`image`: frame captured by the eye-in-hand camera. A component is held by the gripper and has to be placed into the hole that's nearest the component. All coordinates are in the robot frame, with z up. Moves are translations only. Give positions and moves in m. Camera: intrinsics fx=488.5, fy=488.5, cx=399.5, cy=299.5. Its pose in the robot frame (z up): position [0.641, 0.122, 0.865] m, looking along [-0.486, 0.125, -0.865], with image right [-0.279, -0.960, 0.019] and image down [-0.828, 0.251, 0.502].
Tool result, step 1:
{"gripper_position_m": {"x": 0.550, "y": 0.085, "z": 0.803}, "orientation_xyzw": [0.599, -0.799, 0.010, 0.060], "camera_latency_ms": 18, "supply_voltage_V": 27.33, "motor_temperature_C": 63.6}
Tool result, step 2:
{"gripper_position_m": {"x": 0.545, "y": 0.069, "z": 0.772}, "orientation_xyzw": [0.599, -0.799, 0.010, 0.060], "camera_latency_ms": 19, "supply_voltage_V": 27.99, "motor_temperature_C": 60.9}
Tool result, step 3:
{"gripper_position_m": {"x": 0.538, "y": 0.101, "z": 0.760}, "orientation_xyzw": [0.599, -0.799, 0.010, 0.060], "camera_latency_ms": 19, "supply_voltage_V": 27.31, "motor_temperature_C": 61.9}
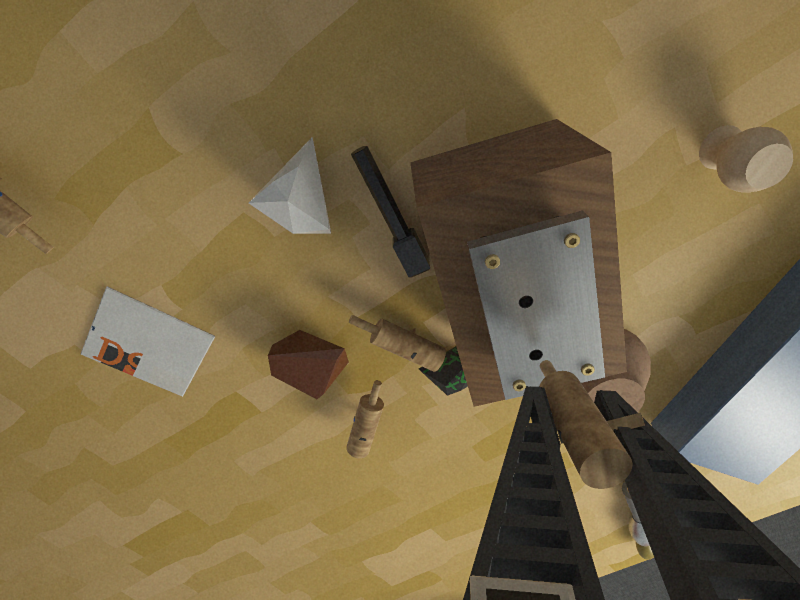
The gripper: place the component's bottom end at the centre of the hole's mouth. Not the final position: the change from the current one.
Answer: {"x": -0.001, "y": 0.001, "z": -0.007}
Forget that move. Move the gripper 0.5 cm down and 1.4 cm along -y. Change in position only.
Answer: {"x": 0.000, "y": -0.014, "z": -0.005}
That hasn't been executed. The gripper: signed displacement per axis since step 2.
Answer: {"x": -0.007, "y": 0.032, "z": -0.012}
